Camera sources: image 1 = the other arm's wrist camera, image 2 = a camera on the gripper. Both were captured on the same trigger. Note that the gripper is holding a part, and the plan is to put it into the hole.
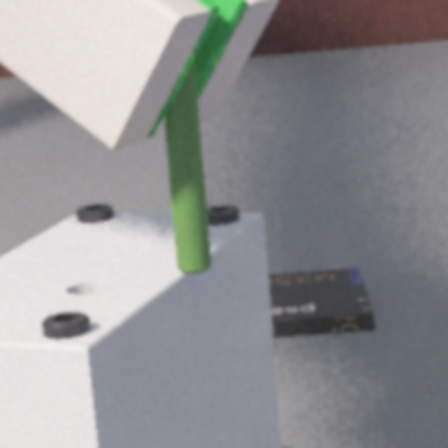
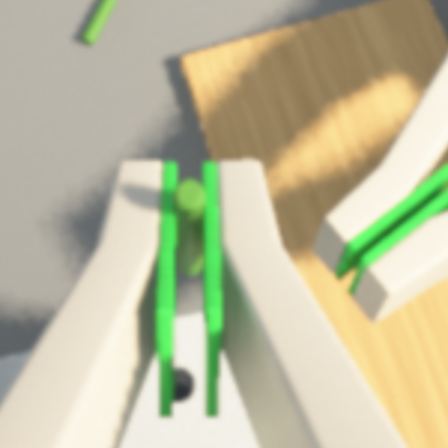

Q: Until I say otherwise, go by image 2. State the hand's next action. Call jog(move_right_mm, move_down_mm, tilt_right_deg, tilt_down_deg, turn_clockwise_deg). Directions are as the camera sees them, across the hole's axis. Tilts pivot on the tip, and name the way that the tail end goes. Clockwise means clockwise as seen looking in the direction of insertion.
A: jog(-1.7, 20.3, 1, -1, 0)
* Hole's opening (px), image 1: [86, 288]
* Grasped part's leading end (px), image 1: [194, 270]
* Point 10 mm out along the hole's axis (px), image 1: [79, 220]
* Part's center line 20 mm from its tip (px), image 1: [181, 121]
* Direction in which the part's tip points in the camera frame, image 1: [0.09, 0.97, 0.22]
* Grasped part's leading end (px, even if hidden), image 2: [190, 264]
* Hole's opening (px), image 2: [179, 384]
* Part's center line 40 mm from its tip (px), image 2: [189, 207]
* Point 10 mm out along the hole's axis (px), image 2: [179, 376]
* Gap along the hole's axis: 5.0 mm
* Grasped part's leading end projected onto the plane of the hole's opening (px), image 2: [189, 270]
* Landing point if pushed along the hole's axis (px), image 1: [197, 306]
